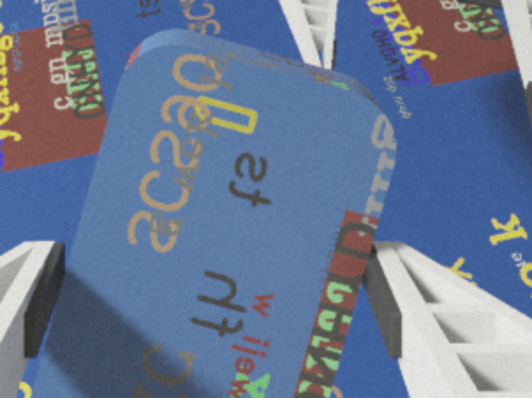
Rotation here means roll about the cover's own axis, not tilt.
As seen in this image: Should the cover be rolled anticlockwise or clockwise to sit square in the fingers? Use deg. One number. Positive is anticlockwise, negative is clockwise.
+16
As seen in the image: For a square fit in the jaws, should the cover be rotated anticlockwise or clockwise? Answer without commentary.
Anticlockwise
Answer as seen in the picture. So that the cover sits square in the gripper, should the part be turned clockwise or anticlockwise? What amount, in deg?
Anticlockwise, 16°
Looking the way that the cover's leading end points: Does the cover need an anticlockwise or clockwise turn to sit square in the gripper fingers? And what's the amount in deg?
Anticlockwise, 16°
